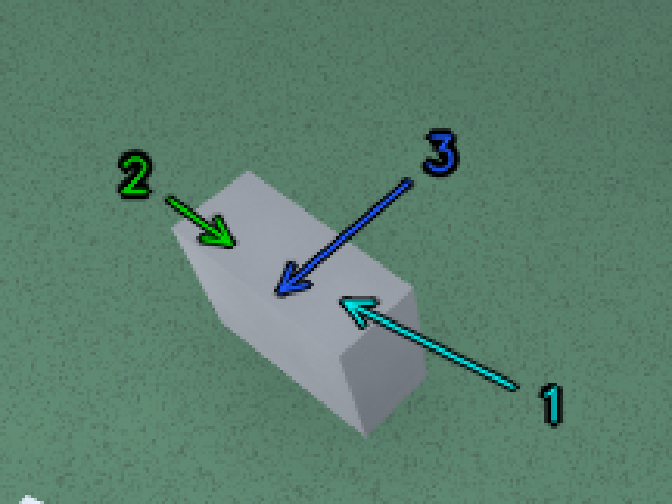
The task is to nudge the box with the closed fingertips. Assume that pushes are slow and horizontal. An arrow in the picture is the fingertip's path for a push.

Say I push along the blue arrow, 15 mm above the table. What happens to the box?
It slides, and turns counterclockwise by about 45° (seen from above).
